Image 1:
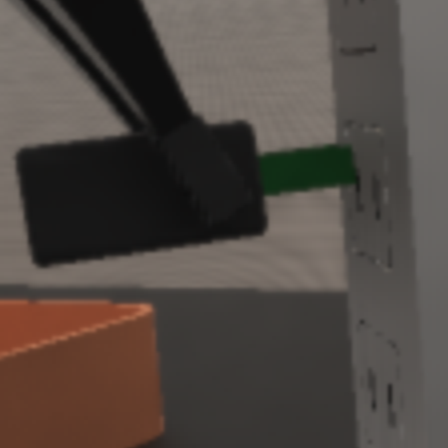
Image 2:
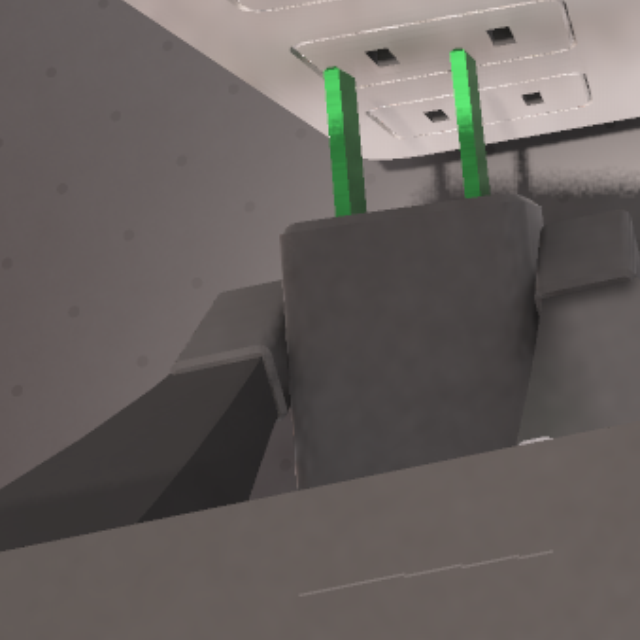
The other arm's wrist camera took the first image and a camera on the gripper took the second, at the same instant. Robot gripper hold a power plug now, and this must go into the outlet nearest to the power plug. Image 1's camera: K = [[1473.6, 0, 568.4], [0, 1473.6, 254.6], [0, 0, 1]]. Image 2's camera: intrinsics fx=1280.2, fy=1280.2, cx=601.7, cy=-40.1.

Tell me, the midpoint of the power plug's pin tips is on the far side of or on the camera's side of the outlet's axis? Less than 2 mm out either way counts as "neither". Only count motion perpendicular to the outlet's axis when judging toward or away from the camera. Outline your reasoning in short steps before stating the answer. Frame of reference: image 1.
Image 1: tip at x=347, y=163, outlet at x=367, y=193
Image 2: tip at x=400, y=62, outlet at x=442, y=47
Let g be the gap along the axis, d the offset away from image 1's camera, and s the offset downward in image 1
s ≈ -5.2 mm
In image 1 it looks 2.7 mm out along the axis: 0.98 g + 0.22 d = 2.7
In image 2 it looks -4.3 mm across the axis (right is positive): -0.98 d + 0.22 s = -4.3
Solving: g = 2.0 mm, d = 3.2 mm
=> Far side
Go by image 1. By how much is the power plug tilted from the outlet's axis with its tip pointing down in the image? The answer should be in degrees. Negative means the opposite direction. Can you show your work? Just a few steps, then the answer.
Tip at x=347, y=163
30 mm back along its center line: x=157, y=188
If it were straight, that would be at x=156, y=177
The difference has a component of 10.8 px down in the image
At about 6.44 px/mm, that's 10.8 / 6.44 = 1.7 mm
Its back end leans asin(1.7 / 30) = 3° that way, so its tip points up in the image
=> -3
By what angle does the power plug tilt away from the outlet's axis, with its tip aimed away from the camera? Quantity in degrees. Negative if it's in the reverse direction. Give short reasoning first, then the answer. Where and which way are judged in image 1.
If it were straight, the power plug would be seen about 78° from end-on
It's seen about 81° from end-on
Its back end leans 81 - 78 = 3° away from the camera, so its tip points towards the camera
=> -3
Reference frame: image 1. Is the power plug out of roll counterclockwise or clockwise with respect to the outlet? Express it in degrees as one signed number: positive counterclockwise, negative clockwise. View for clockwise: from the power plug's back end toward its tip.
2
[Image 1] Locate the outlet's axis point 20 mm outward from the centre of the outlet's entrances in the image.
x=241, y=204
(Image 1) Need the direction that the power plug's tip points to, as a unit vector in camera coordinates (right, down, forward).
[0.94, -0.15, 0.30]
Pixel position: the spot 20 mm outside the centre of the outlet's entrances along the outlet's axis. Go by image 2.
x=468, y=237
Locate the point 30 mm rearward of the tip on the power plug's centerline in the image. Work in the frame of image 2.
x=430, y=369
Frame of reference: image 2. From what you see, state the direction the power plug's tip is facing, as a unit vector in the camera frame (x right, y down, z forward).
[-0.13, -0.96, 0.25]
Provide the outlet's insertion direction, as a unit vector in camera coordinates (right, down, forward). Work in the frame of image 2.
[-0.17, -0.94, 0.30]
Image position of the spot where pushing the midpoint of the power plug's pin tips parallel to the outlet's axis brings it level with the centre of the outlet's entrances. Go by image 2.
x=398, y=42
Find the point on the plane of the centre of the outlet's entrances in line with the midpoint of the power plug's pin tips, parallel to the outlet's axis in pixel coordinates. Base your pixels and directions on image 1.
x=359, y=162
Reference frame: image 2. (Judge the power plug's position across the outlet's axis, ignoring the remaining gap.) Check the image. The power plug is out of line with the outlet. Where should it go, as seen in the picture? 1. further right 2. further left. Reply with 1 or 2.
1
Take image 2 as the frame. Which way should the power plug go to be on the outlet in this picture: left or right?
right
